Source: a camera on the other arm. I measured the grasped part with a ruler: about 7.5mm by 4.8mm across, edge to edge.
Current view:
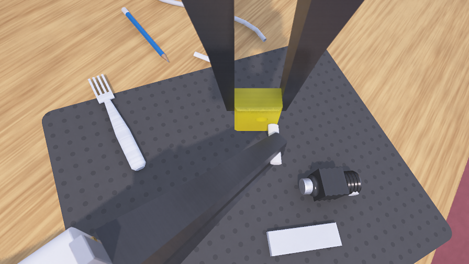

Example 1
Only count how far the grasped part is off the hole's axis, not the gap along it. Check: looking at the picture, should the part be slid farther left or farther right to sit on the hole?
Farther left
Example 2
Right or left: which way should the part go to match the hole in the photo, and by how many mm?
Left, 7 mm
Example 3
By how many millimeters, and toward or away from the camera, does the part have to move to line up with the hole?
7 mm toward the camera.
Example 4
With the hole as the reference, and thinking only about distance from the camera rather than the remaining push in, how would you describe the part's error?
Further from the camera than the target
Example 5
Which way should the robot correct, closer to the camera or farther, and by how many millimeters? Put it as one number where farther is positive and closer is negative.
-7 mm
